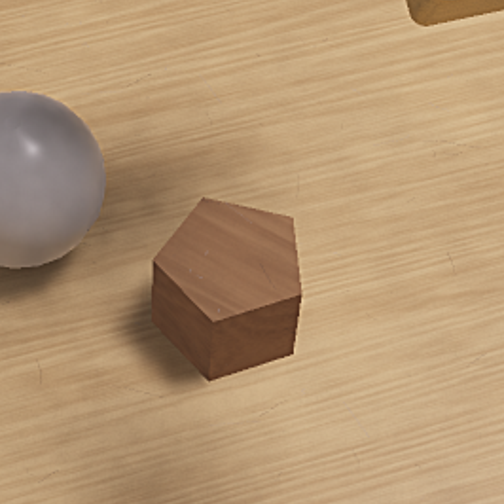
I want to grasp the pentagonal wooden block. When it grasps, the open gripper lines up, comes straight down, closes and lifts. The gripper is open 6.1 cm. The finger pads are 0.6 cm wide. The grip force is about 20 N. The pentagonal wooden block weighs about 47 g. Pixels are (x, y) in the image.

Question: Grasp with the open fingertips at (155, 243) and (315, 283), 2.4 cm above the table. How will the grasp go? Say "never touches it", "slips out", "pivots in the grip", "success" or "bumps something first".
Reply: success
